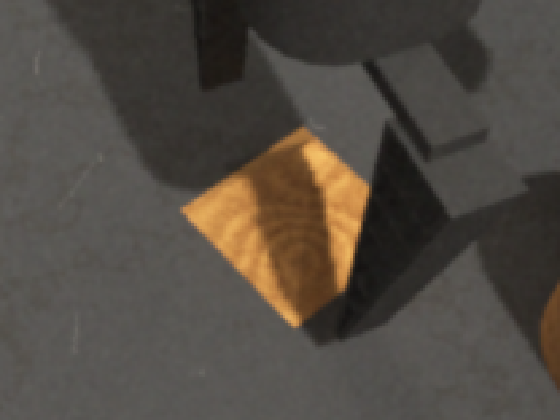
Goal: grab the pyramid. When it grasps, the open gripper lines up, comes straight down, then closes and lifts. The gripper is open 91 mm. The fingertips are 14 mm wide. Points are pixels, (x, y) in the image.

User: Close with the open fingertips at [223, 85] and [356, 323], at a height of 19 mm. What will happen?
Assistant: It slips out of the fingers as they lift.
